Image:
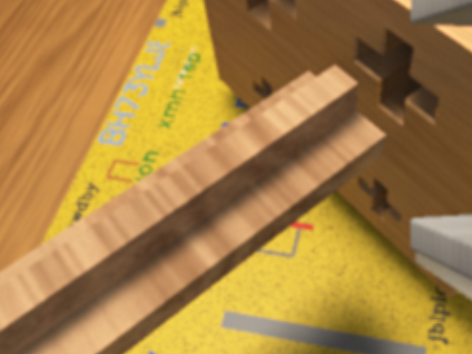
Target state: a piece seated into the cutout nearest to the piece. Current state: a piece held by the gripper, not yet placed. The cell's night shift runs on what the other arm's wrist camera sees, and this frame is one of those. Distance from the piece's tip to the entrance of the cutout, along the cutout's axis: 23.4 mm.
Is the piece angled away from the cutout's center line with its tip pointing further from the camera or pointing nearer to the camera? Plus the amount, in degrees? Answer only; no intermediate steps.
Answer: 0°
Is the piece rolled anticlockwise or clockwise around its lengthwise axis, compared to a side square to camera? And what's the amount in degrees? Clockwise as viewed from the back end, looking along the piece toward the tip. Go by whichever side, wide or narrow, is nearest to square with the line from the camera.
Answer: 30° anticlockwise
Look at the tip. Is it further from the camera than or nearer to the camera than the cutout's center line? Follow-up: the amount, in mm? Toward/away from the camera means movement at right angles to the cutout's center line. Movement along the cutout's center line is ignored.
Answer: 0.6 mm further
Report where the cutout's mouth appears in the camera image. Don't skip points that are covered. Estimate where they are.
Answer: (393, 78)
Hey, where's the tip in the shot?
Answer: (345, 111)
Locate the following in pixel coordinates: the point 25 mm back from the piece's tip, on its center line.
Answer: (290, 150)
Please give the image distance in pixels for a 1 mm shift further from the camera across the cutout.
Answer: 1.5
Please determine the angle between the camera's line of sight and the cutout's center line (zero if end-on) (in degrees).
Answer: 58
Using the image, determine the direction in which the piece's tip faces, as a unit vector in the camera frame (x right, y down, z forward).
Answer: [0.75, -0.52, 0.41]
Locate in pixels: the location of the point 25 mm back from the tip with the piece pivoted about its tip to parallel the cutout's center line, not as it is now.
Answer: (290, 150)
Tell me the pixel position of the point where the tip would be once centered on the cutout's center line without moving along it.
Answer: (346, 111)
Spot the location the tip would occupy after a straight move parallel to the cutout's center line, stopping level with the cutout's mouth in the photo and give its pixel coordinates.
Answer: (392, 78)
